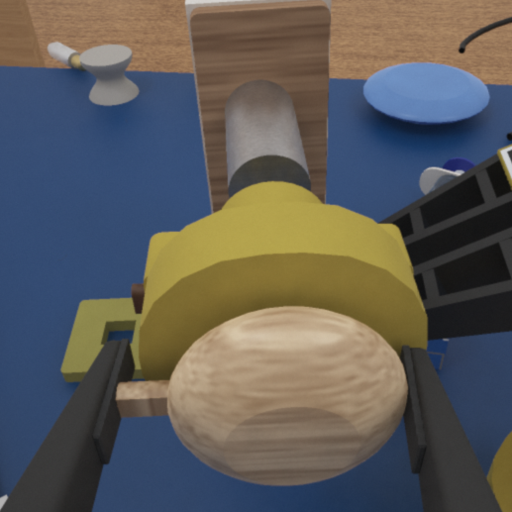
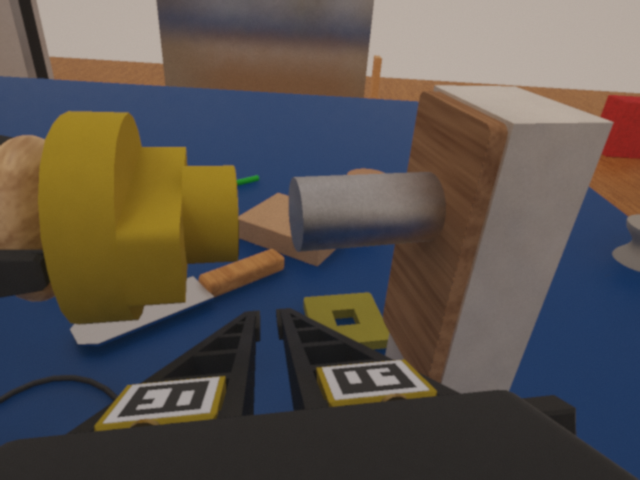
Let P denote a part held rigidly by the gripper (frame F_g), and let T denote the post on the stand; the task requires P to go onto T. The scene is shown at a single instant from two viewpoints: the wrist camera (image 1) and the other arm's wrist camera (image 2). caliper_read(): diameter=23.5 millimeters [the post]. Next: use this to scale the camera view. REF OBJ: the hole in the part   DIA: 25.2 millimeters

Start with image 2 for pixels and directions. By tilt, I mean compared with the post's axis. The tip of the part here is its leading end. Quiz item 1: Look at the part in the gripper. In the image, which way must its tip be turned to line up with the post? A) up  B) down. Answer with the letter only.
A

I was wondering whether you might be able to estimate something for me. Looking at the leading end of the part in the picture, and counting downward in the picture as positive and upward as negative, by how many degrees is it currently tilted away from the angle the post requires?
+2°

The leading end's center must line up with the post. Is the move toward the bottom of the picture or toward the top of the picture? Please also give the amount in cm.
0.13 cm down

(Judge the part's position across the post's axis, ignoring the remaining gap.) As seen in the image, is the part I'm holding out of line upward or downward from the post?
upward

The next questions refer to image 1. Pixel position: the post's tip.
(269, 190)

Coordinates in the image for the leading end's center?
(272, 228)

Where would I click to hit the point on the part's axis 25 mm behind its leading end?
(278, 295)

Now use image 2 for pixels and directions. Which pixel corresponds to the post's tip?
(295, 214)

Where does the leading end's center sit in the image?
(235, 214)

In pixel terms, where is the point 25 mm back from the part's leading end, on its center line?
(148, 216)

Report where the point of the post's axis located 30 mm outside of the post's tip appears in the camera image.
(196, 220)

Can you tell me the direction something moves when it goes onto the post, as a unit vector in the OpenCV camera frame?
[0.97, -0.07, 0.24]

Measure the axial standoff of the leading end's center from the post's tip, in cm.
1.84

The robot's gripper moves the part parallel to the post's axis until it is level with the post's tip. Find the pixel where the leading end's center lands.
(295, 210)

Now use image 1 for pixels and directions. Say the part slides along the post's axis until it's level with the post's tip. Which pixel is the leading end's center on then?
(267, 187)

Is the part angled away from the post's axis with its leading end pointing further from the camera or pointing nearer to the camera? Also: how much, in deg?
1° further
